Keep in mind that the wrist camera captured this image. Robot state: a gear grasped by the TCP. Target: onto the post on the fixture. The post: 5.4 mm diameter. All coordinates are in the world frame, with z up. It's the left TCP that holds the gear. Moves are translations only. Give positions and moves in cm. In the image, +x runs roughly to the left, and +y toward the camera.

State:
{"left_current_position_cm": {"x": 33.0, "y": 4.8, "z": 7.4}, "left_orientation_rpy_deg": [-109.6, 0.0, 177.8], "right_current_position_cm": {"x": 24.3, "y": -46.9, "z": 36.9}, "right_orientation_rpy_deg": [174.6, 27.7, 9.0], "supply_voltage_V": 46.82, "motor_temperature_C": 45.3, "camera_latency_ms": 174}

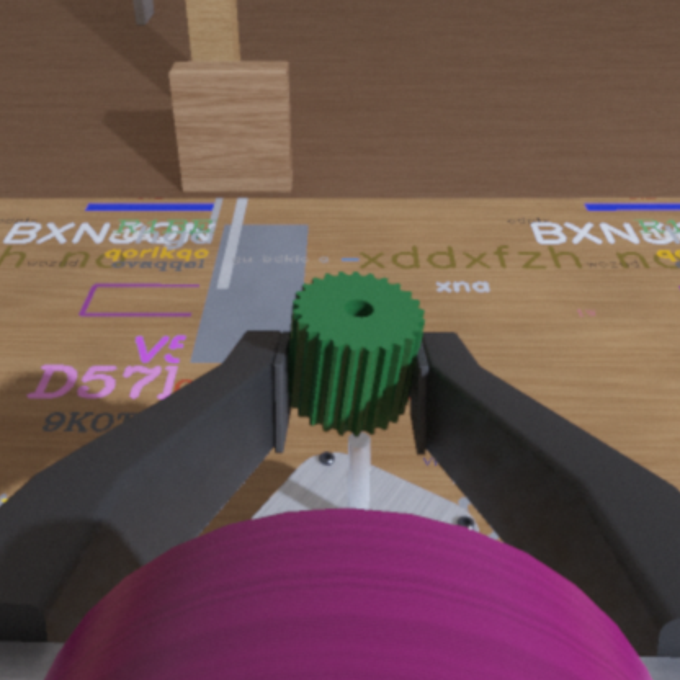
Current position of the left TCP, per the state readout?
{"x": 33.0, "y": 4.8, "z": 7.4}
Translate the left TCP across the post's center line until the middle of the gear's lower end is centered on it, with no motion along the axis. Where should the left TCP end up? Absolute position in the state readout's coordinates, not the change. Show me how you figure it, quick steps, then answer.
Now at {"x": 33.0, "y": 4.8, "z": 7.4}
Move by {"x": -0.3, "y": -0.7, "z": 0.0}
x: 33.0 - 0.3 = 32.7
y: 4.8 - 0.7 = 4.1
z: 7.4 + 0.0 = 7.4
Final answer: {"x": 32.7, "y": 4.1, "z": 7.4}
